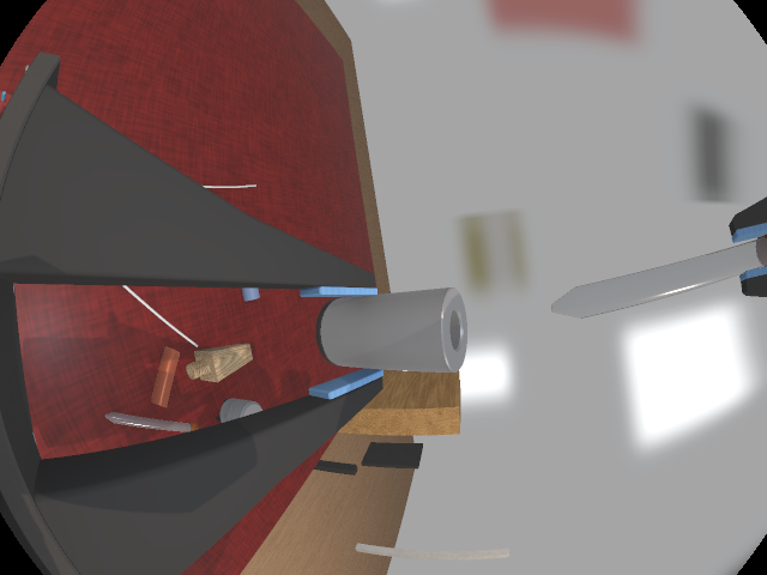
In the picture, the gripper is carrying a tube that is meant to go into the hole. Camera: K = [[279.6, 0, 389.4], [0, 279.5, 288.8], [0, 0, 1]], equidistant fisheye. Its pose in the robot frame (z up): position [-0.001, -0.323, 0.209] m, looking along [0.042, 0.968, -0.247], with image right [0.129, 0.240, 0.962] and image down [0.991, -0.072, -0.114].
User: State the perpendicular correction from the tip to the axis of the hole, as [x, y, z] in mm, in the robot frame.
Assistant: [5.0, 1.7, 0.5]
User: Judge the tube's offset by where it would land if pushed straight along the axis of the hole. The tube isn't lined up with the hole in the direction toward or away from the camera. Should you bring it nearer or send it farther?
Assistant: Farther
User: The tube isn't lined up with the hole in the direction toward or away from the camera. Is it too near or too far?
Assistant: Too near
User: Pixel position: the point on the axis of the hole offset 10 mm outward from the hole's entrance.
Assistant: [487, 328]
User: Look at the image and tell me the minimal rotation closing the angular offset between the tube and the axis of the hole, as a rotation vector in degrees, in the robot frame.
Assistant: [3, 6, 2]
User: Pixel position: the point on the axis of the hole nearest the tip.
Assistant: [552, 324]
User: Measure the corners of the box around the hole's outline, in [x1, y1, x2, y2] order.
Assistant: [450, 310, 462, 349]
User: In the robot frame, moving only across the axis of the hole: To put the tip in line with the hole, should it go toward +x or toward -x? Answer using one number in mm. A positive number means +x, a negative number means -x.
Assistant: 5
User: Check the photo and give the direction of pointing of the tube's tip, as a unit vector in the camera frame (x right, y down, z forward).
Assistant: [-0.87, 0.20, 0.46]
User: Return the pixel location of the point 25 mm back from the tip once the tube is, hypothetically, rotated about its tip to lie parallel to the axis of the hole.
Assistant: [632, 300]
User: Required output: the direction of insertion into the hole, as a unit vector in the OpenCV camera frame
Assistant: [-0.86, 0.09, 0.50]
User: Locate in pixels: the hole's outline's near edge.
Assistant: [450, 330]
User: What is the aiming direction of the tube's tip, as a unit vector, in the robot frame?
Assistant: [0.11, 0.22, -0.97]
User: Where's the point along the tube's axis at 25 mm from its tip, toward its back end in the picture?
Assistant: [630, 290]
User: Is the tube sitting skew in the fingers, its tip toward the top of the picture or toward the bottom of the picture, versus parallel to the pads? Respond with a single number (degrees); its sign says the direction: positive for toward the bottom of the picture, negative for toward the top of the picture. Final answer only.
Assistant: 7
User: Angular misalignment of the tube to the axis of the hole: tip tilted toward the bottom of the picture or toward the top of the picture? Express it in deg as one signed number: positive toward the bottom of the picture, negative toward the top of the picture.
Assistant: 7
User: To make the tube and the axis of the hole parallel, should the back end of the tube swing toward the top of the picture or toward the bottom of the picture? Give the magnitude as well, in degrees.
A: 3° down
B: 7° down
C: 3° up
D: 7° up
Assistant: B
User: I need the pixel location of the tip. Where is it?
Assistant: [551, 308]
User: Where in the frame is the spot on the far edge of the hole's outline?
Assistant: [462, 329]
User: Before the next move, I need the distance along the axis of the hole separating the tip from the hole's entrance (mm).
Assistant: 30
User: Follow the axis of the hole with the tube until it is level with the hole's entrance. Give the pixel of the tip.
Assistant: [453, 315]
